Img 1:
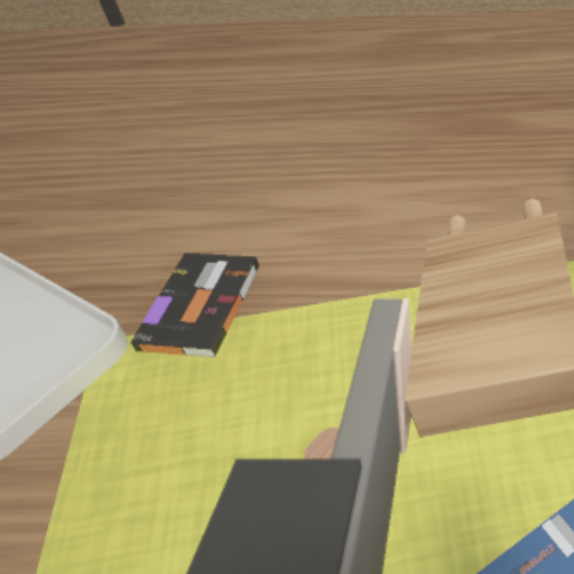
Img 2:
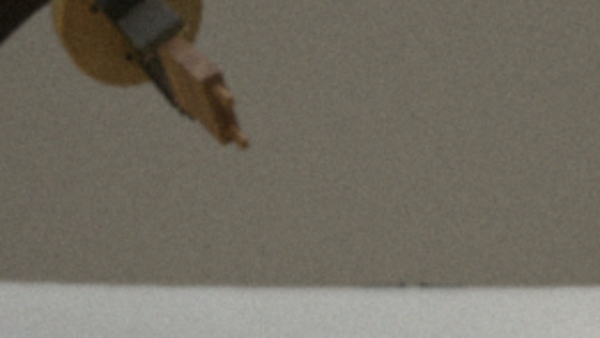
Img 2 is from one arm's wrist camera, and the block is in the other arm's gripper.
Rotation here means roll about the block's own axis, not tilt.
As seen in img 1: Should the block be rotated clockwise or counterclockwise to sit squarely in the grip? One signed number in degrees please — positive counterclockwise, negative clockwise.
-14
